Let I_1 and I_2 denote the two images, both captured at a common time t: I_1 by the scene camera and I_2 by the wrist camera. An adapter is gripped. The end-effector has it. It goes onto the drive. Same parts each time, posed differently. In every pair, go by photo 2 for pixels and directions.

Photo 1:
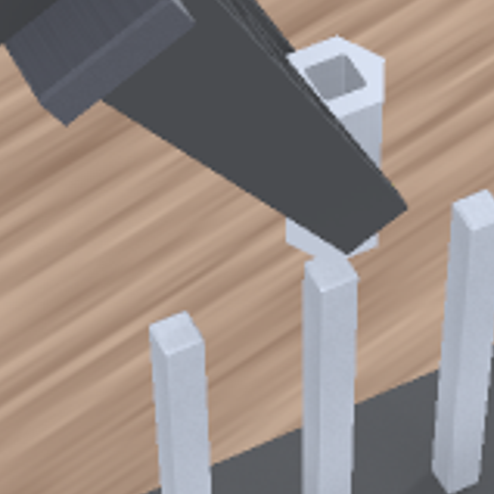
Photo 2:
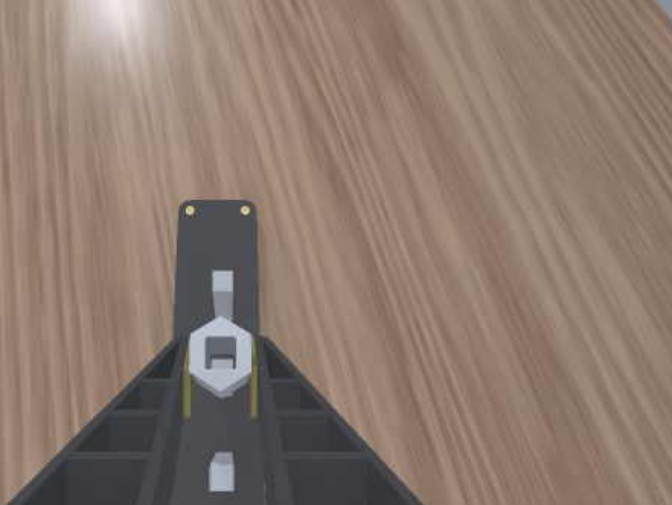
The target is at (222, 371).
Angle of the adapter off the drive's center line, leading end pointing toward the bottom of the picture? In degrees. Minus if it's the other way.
0
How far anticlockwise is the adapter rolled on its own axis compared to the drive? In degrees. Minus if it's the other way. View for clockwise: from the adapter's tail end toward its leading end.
0
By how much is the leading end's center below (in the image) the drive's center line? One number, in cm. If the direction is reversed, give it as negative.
-0.01
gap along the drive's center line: 1.04 cm

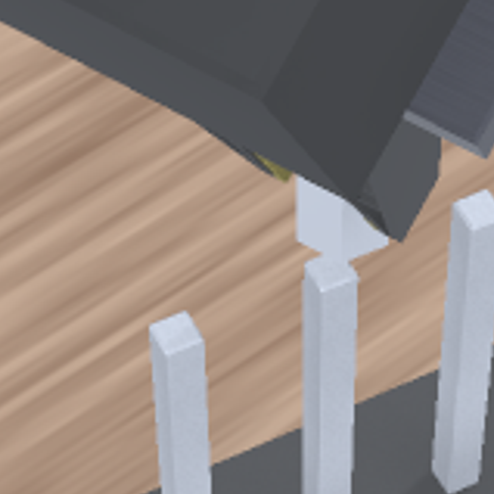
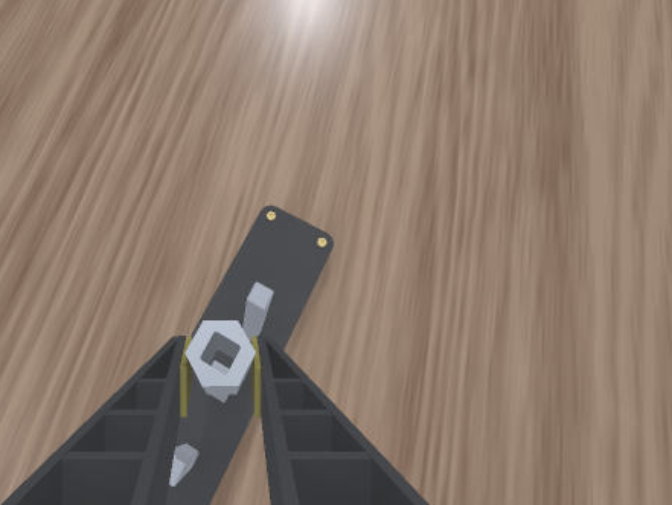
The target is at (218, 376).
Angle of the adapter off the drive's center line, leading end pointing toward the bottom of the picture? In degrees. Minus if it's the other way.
0
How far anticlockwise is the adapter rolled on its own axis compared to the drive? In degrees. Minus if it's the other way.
-1
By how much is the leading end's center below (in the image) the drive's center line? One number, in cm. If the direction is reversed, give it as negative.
-0.14
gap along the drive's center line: 1.00 cm

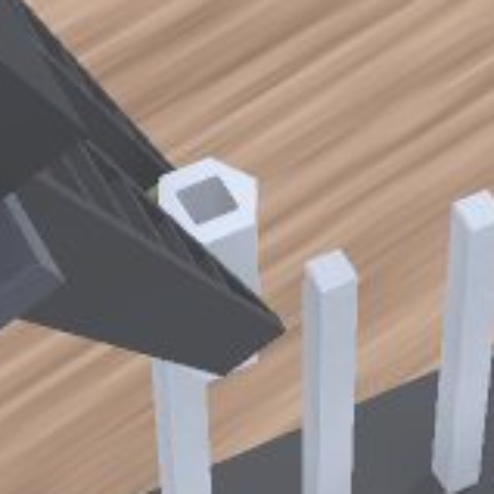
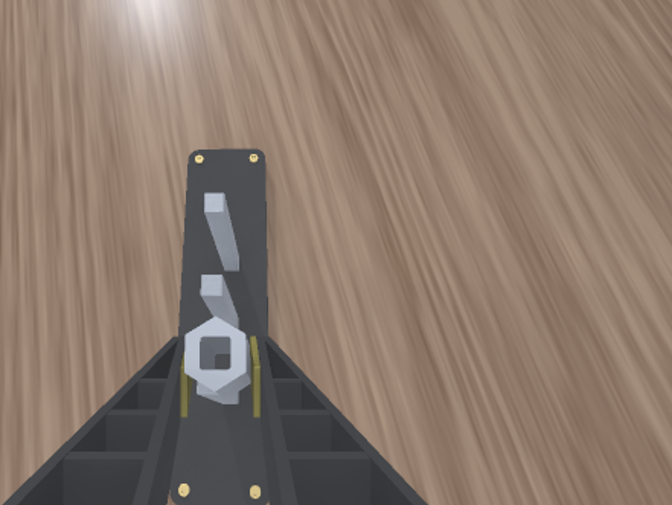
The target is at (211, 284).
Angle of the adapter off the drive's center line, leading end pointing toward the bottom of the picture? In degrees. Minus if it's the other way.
0
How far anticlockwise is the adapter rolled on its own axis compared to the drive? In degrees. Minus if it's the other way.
1
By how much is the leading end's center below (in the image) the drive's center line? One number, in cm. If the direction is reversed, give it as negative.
2.25
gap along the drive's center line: 0.19 cm

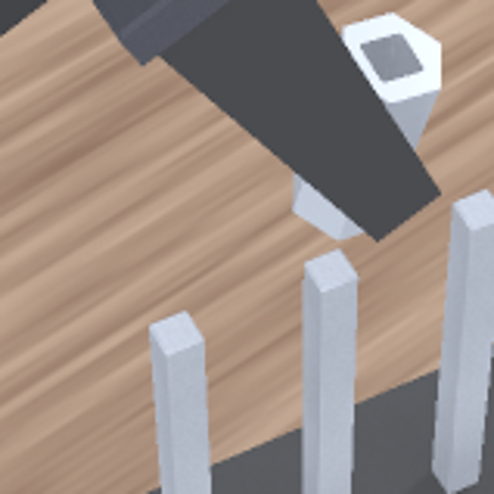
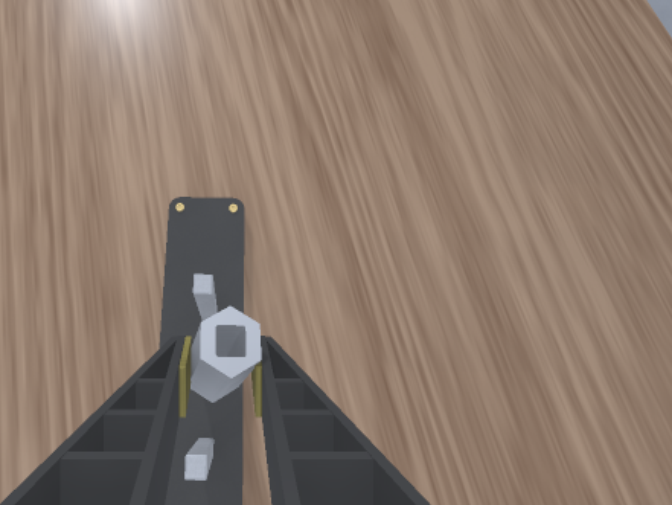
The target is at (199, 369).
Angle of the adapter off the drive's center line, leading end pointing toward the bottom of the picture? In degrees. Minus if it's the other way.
9
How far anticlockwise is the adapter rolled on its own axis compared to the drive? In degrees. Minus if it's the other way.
1
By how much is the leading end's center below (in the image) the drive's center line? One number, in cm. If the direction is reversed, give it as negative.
0.16
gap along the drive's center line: 2.26 cm

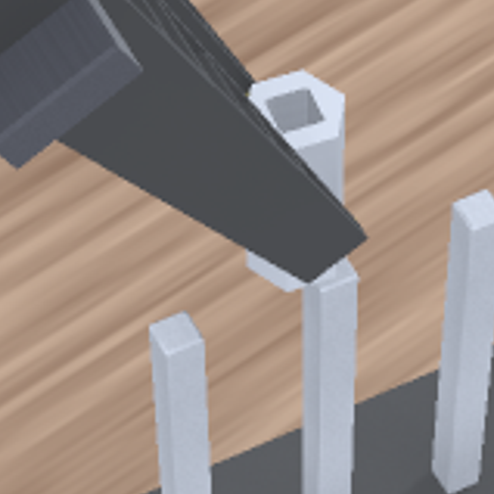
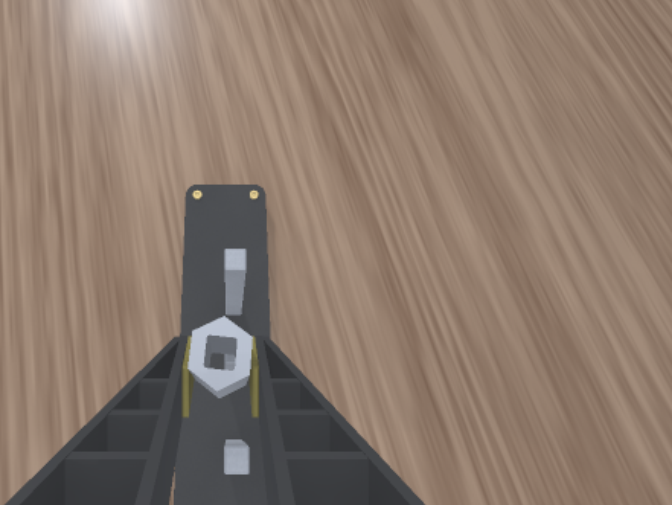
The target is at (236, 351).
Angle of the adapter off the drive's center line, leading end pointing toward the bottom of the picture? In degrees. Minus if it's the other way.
0
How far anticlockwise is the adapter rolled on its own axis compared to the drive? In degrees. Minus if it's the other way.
-6
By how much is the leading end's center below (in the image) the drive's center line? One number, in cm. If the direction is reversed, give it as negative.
0.42
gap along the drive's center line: 0.19 cm
